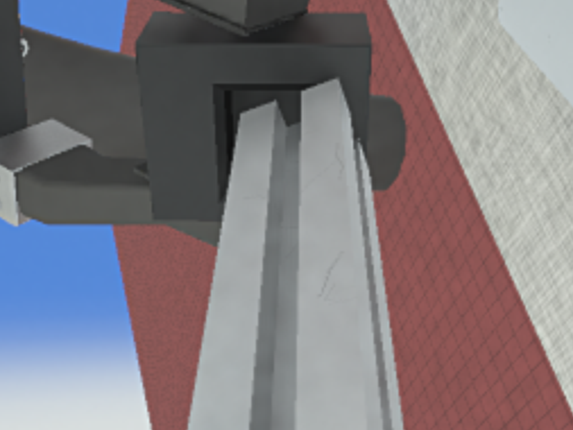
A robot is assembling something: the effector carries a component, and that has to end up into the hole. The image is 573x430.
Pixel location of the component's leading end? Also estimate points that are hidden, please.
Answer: [306, 143]

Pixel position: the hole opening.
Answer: [277, 146]

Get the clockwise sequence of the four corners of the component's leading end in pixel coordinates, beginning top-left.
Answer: [240, 113], [338, 77], [369, 171], [277, 202]

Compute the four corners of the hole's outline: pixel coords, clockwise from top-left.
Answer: [223, 93], [329, 94], [327, 194], [228, 194]

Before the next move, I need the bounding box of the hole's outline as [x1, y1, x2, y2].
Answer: [223, 93, 329, 194]

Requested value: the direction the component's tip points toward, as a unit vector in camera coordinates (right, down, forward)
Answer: [0.01, -0.62, 0.78]

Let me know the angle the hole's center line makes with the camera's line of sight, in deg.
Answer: 20.6

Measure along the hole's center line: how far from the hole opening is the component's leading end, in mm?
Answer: 2.2 mm

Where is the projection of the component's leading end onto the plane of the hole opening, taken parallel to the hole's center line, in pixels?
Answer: [306, 139]

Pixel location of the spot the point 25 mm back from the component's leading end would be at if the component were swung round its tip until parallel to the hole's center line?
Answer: [305, 194]

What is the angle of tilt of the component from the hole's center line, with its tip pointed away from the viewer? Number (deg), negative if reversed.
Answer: -1.4

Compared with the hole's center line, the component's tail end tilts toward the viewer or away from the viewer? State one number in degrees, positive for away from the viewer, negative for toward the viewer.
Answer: 1.4

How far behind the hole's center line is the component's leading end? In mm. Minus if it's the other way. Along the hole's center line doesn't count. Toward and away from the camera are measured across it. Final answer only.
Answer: -1.7

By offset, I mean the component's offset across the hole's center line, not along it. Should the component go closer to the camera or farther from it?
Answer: Farther

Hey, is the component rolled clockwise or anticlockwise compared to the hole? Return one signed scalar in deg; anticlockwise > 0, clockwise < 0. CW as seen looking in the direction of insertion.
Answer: 20.2

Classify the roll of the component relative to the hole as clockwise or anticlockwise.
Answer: Anticlockwise
